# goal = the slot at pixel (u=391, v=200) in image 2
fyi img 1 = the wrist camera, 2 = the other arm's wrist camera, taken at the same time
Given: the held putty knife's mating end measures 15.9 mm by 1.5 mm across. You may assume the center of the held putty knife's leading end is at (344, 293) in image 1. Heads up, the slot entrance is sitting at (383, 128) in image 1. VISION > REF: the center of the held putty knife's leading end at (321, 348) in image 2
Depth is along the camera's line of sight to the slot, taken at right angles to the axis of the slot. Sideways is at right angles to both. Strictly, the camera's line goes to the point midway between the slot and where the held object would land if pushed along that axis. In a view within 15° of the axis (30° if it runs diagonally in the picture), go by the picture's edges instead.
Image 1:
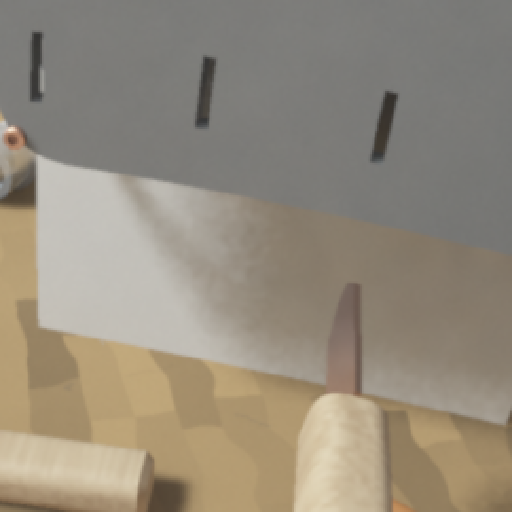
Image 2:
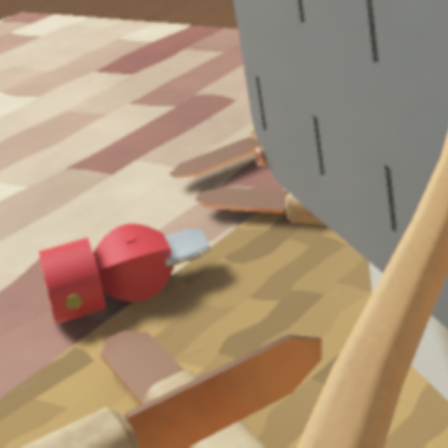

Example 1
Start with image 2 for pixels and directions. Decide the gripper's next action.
Tilt the held putty knife's rear end 2.4° up in the image and 6.8° farther from the camera, pivoting on its tip. Roll it 10.0° counterclockwise, as seen from its rear end. Move the held putty knife 25.2 mm up in the image and 16.7 mm closer to the camera. Then guide it straight in.
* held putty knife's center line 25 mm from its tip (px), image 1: (343, 362)
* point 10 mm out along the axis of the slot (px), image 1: (378, 147)
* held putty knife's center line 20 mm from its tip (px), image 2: (240, 389)
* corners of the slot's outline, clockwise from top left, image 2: (384, 164), (390, 168), (397, 235), (391, 231)
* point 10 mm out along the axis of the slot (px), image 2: (351, 214)
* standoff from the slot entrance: 21.1 mm
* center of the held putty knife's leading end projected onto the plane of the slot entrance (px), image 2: (402, 312)
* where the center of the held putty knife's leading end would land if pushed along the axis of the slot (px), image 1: (356, 245)
